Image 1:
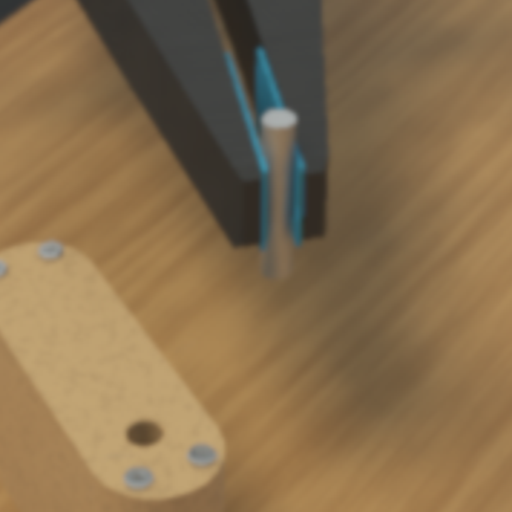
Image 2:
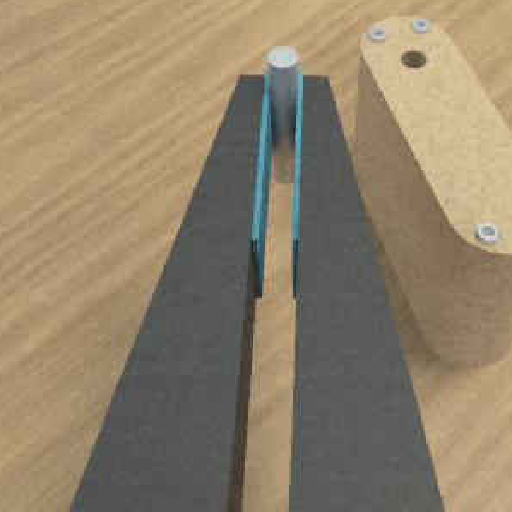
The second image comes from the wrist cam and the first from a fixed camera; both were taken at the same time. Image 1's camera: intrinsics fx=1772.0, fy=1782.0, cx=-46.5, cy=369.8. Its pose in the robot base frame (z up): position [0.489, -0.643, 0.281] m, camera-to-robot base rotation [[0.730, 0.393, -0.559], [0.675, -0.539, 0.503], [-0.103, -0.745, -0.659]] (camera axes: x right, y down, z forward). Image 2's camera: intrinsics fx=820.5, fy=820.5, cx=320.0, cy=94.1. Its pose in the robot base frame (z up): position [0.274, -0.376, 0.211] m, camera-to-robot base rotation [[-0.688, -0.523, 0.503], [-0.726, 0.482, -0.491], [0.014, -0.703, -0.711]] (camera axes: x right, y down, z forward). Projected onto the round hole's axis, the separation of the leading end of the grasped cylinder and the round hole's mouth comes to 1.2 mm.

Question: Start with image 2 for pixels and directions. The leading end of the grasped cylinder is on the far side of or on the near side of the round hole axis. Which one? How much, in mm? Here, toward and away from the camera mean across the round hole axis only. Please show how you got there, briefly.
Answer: Image 2: lower end at [285, 173], round hole at [413, 58]
Image 1: lower end at [275, 269], round hole at [144, 432]
Let g be the gap along the axis, d the offset away from image 2's camera, and s the offset to the right in image 2
s ≈ -25.3 mm
In image 2 it looks -25.3 mm out along the axis: 0.74 g + 0.67 d + 0.06 s = -25.3
In image 1 it looks 26.9 mm out along the axis: 0.72 g - 0.69 d - 0.03 s = 26.9
Solving: g = 1.1 mm, d = -36.7 mm
Answer: 36.7 mm to the near side

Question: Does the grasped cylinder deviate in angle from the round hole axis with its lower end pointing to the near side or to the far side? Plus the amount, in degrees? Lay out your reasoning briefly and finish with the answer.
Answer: Lower end at [285, 173]
30 mm back along its center line: [282, 61]
If it were straight, that would be at [282, 61]
The difference has a component of 0.0 px to the far side
At about 4.06 px/mm, that's 0.0 / 4.06 = 0.0 mm
Its rear end leans asin(0.0 / 30) = 0° that way
Answer: 0°

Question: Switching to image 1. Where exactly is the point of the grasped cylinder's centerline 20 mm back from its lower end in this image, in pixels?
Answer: [277, 174]

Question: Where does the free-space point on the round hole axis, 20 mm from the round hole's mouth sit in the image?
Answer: [140, 336]

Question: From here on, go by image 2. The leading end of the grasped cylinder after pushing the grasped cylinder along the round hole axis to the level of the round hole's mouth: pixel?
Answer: [285, 177]

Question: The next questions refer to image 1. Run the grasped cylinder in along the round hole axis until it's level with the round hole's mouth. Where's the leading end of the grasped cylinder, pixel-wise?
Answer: [275, 275]

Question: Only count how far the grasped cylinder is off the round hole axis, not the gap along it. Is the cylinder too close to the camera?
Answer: No.

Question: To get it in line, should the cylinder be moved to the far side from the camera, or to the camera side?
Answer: To the camera side, 38.9 mm.
